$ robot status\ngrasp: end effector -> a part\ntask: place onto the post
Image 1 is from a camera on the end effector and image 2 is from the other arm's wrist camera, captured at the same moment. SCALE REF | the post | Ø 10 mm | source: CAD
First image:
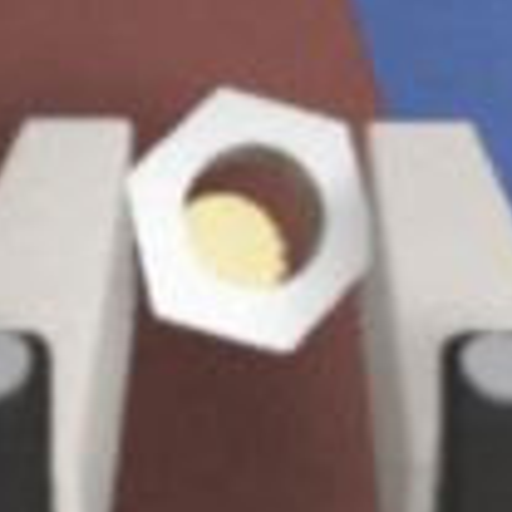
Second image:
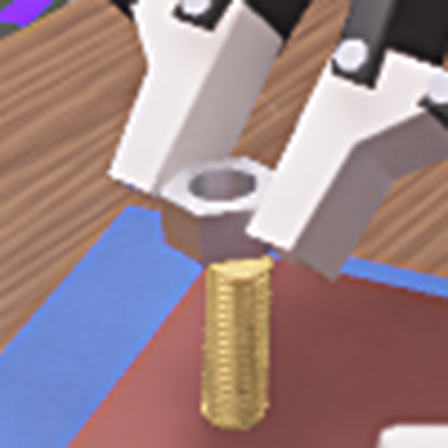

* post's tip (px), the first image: (221, 255)
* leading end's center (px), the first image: (240, 229)
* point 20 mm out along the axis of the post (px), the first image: (215, 224)
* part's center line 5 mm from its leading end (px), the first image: (248, 221)
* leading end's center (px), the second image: (226, 237)
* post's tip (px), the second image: (239, 260)
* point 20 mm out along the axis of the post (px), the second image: (244, 142)
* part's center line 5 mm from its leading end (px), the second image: (224, 206)
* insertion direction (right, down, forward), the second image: [0.03, 0.89, 0.46]
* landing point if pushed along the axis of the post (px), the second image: (225, 261)
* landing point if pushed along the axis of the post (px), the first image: (241, 235)
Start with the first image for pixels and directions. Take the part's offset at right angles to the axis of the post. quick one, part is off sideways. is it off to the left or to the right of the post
to the right
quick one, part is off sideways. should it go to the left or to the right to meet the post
to the left
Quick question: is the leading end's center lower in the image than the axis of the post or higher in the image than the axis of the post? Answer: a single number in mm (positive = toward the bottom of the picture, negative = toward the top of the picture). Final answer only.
-1.5
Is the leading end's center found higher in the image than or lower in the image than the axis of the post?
higher
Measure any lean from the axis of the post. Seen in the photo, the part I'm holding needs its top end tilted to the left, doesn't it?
Yes
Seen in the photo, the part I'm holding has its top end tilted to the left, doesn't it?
No
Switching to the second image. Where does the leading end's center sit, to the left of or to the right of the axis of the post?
left
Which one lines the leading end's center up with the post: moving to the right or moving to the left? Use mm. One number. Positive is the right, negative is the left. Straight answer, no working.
2.1
